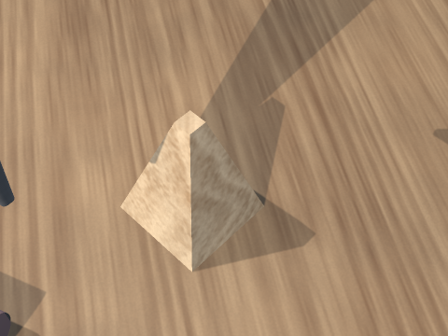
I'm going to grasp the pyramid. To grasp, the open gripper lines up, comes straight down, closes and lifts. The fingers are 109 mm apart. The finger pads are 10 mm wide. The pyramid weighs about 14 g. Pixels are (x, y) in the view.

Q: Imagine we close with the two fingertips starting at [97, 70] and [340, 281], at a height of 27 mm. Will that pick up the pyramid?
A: Yes
